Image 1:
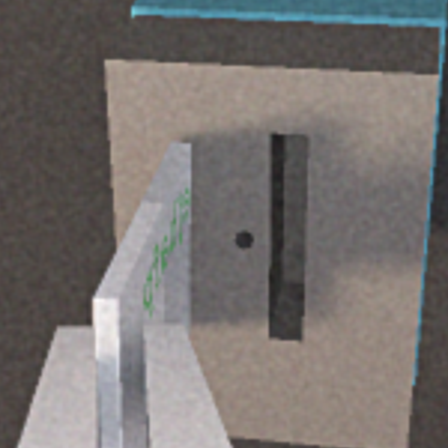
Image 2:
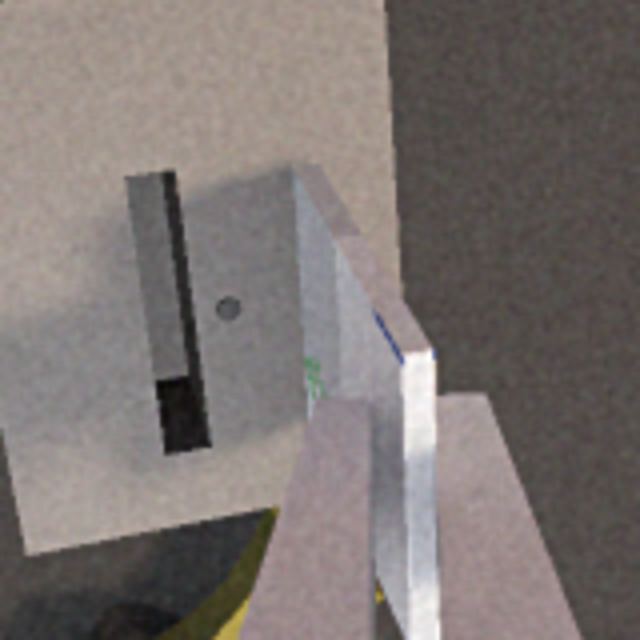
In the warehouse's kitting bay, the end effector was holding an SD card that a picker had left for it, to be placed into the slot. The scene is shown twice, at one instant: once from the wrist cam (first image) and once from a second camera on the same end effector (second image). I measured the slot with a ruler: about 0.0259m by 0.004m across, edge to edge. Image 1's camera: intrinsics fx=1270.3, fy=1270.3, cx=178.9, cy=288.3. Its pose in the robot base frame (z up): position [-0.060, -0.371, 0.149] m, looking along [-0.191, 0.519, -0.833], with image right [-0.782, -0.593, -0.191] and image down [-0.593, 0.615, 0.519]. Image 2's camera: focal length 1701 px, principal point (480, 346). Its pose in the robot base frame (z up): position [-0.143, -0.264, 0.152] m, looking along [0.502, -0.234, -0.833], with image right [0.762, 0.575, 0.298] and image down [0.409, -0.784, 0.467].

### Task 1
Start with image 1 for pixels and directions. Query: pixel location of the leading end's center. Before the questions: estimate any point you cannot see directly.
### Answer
(181, 240)
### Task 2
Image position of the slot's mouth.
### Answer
(287, 242)
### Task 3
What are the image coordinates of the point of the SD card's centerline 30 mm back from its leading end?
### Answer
(114, 400)
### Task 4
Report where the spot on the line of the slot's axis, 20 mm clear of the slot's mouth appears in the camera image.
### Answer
(263, 343)
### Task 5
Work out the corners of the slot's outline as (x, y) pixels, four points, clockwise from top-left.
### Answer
(271, 133), (309, 135), (303, 341), (268, 338)
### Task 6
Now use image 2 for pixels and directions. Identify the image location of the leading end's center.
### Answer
(313, 298)
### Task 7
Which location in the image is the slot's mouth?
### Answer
(170, 318)
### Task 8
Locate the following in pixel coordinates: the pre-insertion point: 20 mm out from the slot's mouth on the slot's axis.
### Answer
(210, 445)
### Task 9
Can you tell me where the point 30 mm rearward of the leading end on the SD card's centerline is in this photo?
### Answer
(414, 493)
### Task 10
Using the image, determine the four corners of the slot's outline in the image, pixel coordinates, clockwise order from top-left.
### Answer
(124, 176), (175, 169), (211, 447), (165, 455)
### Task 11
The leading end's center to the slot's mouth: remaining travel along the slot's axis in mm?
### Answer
1 mm
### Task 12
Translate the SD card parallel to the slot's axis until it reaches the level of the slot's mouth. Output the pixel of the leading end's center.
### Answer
(310, 293)
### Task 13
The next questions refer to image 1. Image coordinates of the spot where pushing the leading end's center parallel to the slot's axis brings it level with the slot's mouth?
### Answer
(183, 236)
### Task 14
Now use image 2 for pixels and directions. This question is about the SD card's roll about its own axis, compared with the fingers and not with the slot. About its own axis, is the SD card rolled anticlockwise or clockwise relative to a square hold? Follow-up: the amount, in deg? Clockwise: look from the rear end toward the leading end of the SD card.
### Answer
0°
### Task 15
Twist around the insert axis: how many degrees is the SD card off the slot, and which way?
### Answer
2°, clockwise
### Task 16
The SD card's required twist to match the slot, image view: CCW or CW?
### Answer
CCW
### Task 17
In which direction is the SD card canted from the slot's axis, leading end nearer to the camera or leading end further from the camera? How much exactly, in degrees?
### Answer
0°
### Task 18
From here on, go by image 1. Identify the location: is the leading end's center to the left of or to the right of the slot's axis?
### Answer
Left
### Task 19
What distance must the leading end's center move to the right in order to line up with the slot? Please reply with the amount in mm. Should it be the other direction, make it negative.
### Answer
11
